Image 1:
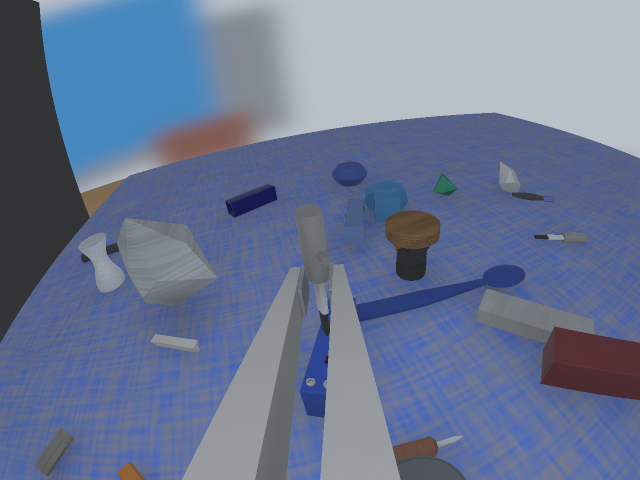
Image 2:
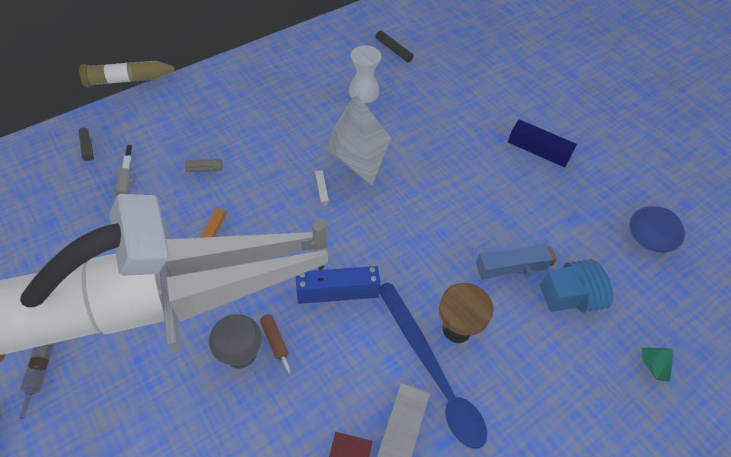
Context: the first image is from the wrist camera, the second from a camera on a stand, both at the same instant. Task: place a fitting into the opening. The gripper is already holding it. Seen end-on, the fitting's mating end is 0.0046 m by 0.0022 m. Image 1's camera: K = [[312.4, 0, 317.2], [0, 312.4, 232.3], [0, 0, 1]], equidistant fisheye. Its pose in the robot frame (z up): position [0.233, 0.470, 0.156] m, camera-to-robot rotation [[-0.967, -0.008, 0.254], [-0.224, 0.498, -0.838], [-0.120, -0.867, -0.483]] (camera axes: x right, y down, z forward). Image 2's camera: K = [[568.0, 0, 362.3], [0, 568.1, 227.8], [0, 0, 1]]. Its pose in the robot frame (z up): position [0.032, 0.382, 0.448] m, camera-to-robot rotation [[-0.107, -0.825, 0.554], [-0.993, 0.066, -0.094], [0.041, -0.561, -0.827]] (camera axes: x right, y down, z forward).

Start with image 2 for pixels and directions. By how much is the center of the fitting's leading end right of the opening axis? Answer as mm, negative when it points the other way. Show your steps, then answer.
Tip at (321, 268), opening at (320, 279)
Gap along the axis ≈ 20.6 mm
Pushed straight in, it lands at (321, 280)
Its miss has a component of 1.0 px right
Scale that way ≈ 1.19 px/mm
Offset = 1.0 / 1.19 = 0.8 mm
So: 0.8
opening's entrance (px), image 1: (327, 359)
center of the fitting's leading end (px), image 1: (326, 332)
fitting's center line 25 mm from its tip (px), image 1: (320, 292)
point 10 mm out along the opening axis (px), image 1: (325, 347)
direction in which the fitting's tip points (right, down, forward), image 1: [0.12, 0.87, 0.48]
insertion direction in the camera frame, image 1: [0.12, 0.87, 0.48]
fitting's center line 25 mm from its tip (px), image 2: (320, 252)
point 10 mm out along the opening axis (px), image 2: (320, 273)
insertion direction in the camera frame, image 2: [-0.04, 0.56, 0.83]
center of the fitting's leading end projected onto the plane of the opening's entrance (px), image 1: (330, 358)

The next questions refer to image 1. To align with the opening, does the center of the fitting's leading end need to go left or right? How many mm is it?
1.5 mm left

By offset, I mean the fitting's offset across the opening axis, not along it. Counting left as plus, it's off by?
-1.5 mm
